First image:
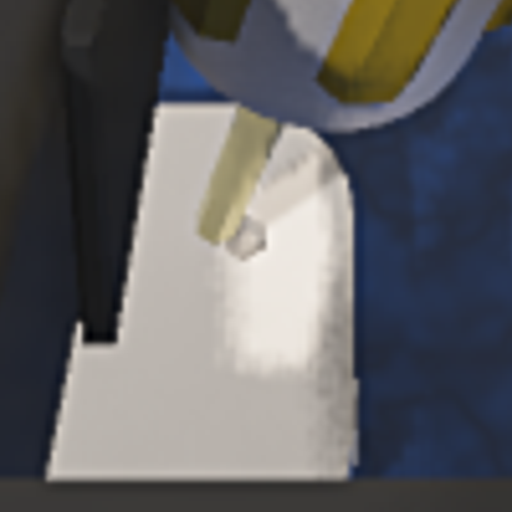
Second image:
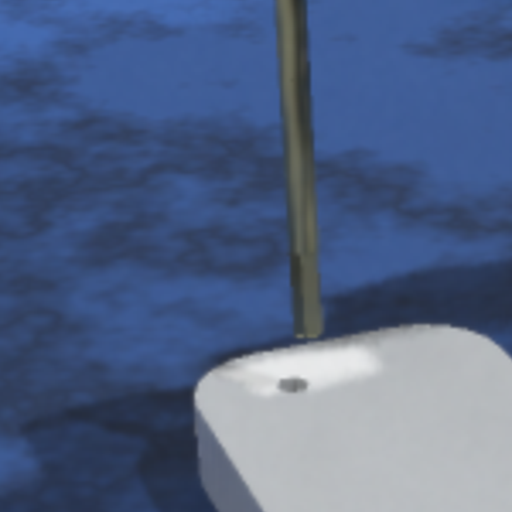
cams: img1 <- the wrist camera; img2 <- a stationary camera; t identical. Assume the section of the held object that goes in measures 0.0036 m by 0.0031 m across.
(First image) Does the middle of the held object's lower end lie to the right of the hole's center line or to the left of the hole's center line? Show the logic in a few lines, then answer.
Bottom at (215, 225), hole at (243, 237)
Gap along the axis ≈ 7.2 mm
Pushed straight in, it lands at (220, 255)
Its miss has a component of 25.7 px to the left
Scale that way ≈ 11.93 px/mm
Offset = 25.7 / 11.93 = 2.2 mm
Answer: Left
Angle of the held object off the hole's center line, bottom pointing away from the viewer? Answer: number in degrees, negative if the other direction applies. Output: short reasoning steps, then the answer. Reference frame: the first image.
Bottom at (215, 225)
30 mm back along its center line: (272, 89)
If it were straight, that would be at (188, 66)
The difference has a component of 32.4 px toward the viewer
At about 13.41 px/mm, that's 32.4 / 13.41 = 2.4 mm
Its top leans asin(2.4 / 30) = 5° that way, so its bottom points away from the viewer
Answer: 5
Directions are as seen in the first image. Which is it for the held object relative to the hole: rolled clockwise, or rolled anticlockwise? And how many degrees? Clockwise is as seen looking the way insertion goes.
Hard to tell from this view: somewhere between 22° clockwise and 7° anticlockwise. I'd look again from closer, or from another side.
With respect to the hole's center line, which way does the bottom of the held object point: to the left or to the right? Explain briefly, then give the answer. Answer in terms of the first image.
Bottom at (215, 225)
30 mm back along its center line: (272, 89)
If it were straight, that would be at (188, 66)
The difference has a component of 79.6 px to the right
At about 14.72 px/mm, that's 79.6 / 14.72 = 5.4 mm
Its top leans asin(5.4 / 30) = 10° that way, so its bottom points to the left
Answer: Left
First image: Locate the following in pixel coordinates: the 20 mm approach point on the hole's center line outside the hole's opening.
(230, 143)
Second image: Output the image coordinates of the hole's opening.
(292, 384)
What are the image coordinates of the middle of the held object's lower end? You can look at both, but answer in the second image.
(308, 334)
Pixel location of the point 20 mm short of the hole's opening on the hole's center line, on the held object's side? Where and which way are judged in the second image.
(285, 229)
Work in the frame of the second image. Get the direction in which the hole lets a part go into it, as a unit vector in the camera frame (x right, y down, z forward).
[0.05, 0.84, 0.53]
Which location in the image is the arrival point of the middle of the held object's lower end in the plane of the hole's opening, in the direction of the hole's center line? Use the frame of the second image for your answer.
(310, 389)
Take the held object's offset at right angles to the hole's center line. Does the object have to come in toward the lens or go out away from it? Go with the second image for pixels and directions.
out
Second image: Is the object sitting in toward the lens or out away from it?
in
